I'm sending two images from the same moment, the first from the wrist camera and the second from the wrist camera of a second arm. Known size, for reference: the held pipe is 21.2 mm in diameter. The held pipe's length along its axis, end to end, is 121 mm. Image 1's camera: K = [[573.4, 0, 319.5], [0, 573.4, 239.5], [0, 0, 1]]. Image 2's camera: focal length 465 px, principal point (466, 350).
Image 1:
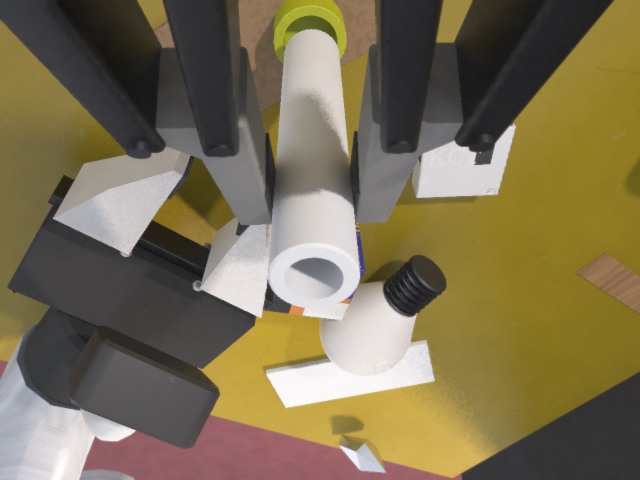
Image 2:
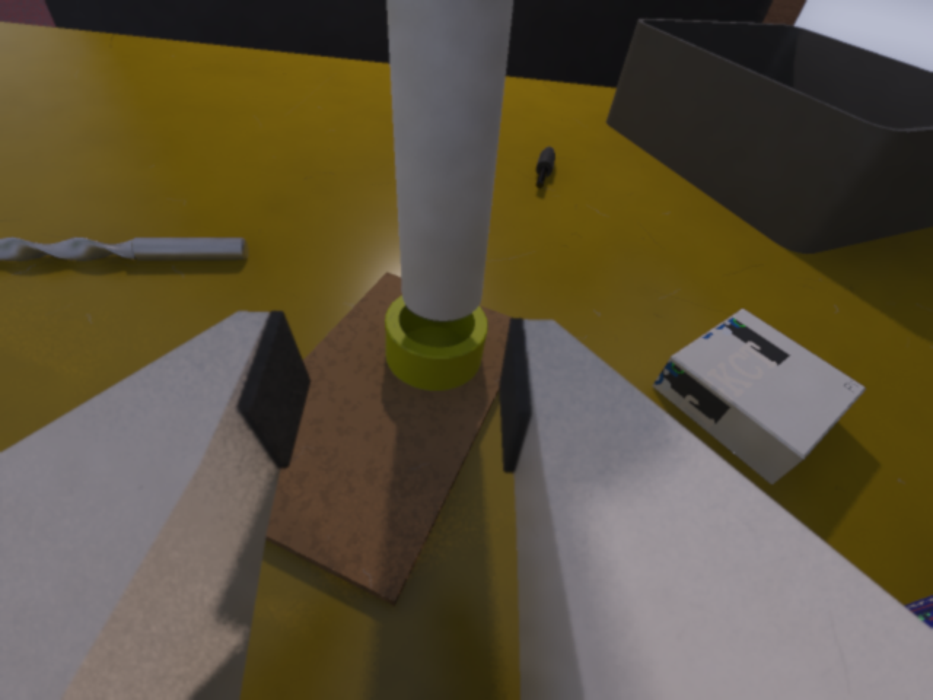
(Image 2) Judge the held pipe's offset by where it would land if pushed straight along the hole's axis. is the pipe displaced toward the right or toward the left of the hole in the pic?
toward the right
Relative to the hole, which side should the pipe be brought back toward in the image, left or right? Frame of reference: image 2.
Left
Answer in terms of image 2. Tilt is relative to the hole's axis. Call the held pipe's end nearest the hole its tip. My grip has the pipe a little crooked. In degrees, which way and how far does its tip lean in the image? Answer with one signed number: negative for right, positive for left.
-3°
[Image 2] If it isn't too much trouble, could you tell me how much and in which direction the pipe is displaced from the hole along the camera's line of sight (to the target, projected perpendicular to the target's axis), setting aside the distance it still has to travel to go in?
0.6 mm toward the camera
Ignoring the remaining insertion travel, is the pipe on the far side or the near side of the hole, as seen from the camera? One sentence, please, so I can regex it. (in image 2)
It is on the near side.
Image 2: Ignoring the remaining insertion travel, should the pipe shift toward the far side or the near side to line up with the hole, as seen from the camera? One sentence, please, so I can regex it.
It should shift toward the far side.
